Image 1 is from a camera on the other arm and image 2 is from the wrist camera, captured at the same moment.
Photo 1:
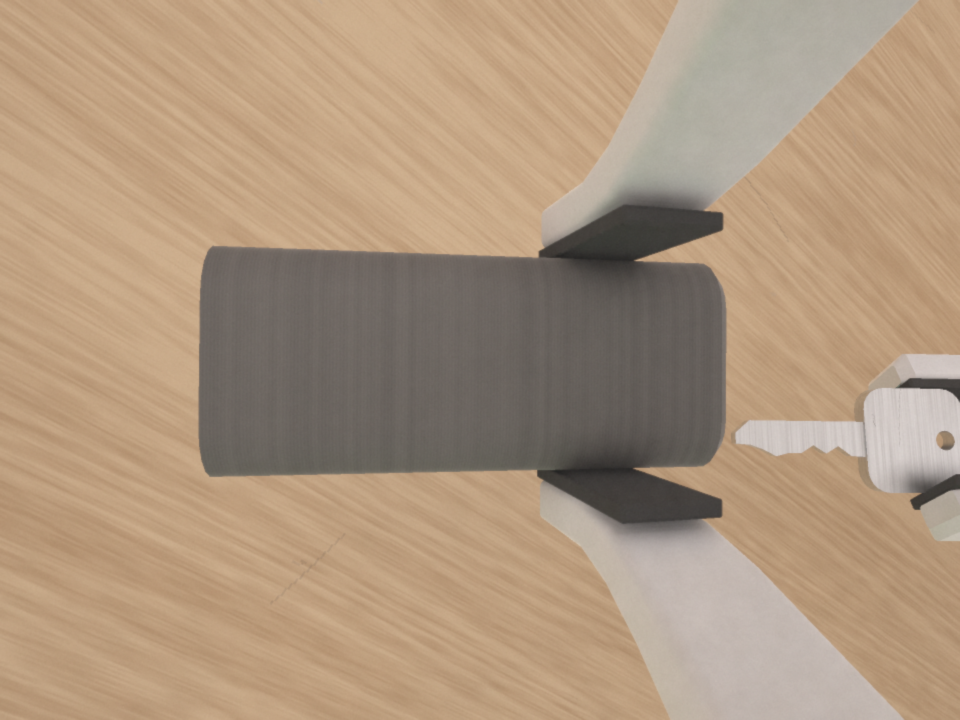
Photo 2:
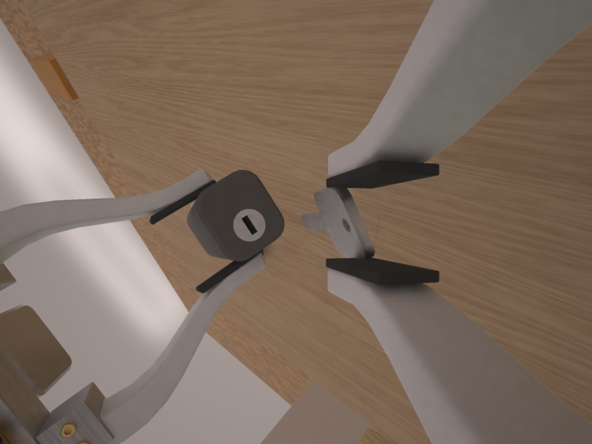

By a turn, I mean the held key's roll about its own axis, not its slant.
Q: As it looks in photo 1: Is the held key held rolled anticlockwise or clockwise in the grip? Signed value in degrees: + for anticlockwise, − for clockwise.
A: -26
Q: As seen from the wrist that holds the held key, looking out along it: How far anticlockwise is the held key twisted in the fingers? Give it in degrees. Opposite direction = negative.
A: 26
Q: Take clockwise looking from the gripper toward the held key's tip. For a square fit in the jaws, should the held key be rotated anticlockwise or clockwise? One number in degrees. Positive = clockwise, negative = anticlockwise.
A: 26
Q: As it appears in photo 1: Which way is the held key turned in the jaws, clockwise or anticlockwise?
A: Clockwise
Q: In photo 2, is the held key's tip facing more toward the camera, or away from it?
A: Away
